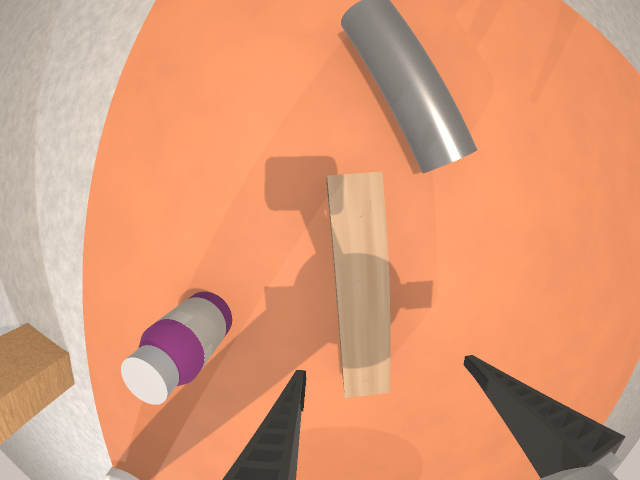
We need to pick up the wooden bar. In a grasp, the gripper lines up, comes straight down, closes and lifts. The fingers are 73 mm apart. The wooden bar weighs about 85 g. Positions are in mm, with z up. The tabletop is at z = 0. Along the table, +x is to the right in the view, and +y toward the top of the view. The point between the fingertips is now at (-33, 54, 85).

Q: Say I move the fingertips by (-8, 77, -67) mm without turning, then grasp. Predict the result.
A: It's held firmly, and lifts cleanly.
